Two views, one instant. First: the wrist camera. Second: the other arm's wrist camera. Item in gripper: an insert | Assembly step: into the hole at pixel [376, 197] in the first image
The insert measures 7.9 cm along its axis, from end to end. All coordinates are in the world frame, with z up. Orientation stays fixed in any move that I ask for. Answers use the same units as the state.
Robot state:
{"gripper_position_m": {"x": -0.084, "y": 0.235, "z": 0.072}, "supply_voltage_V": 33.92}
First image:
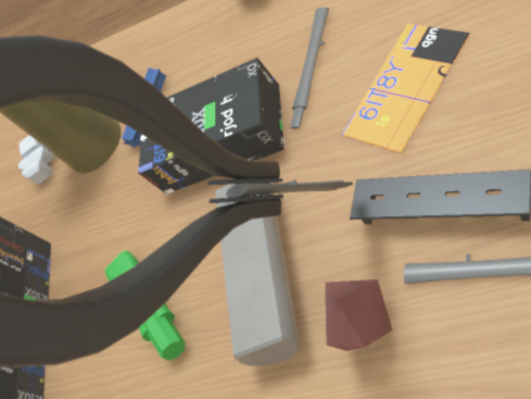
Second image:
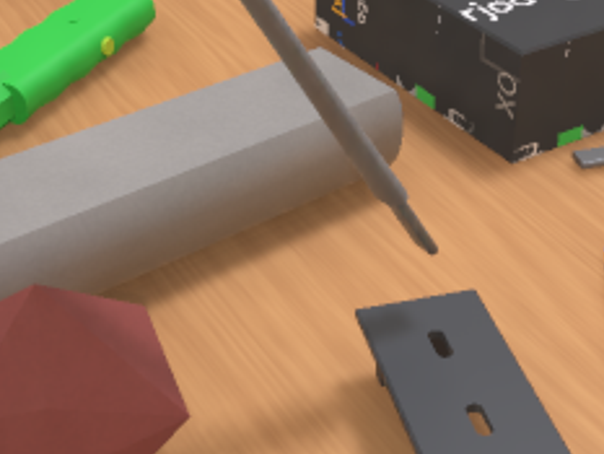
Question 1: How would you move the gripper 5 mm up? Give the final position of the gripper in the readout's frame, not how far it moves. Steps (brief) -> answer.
Now at {"x": -0.084, "y": 0.235, "z": 0.072}
Move by {"x": 0.000, "y": 0.000, "z": 0.005}
x: -0.084 + 0.000 = -0.084
y: 0.235 + 0.000 = 0.235
z: 0.072 + 0.005 = 0.077
Answer: {"x": -0.084, "y": 0.235, "z": 0.077}
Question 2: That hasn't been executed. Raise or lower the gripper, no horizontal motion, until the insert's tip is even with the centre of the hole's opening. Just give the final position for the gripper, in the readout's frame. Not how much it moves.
{"x": -0.084, "y": 0.235, "z": 0.061}
